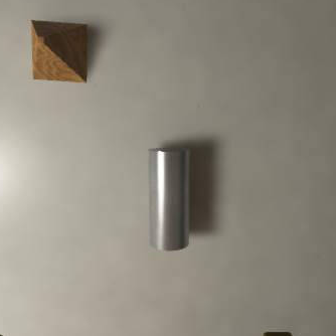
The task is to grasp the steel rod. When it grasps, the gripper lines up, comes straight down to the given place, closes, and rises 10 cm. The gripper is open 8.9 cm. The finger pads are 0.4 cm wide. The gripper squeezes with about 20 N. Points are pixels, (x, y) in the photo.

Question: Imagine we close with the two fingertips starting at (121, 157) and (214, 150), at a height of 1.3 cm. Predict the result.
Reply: It swings in the fingers, since they grip too far from its center of mass.
